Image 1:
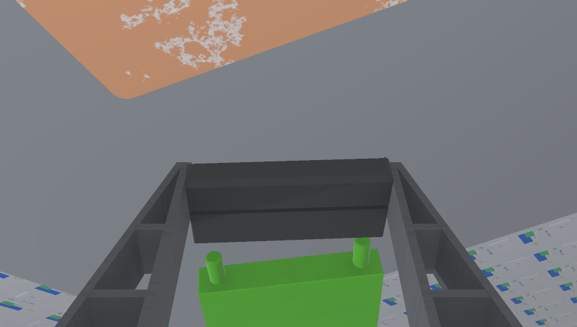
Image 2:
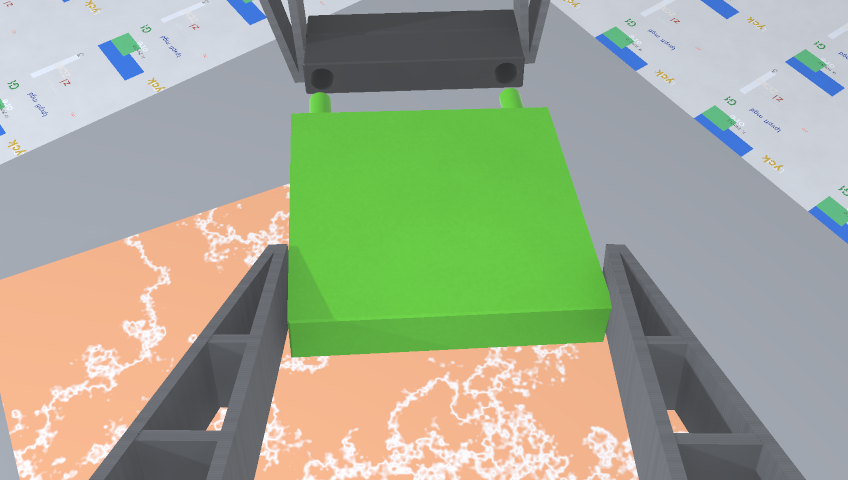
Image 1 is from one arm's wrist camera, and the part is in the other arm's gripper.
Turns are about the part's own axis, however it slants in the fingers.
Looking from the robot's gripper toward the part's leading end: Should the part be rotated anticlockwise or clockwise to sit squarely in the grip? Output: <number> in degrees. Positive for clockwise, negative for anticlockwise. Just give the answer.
-3
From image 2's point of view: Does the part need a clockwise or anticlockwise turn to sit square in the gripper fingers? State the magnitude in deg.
3 deg anticlockwise
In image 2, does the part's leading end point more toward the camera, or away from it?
away
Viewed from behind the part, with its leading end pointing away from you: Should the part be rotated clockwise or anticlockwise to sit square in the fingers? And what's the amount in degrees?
3 deg anticlockwise
